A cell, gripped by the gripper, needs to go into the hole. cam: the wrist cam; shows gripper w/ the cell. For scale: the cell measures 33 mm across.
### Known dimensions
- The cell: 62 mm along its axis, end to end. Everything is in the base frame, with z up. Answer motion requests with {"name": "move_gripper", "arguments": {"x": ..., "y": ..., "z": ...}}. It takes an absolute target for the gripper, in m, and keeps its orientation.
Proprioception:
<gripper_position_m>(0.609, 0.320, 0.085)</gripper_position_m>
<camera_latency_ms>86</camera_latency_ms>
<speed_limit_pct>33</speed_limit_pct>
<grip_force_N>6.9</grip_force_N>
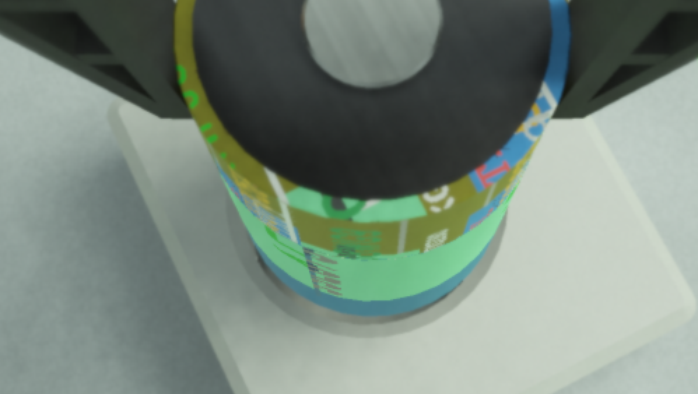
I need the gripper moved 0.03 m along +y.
{"name": "move_gripper", "arguments": {"x": 0.609, "y": 0.350, "z": 0.085}}
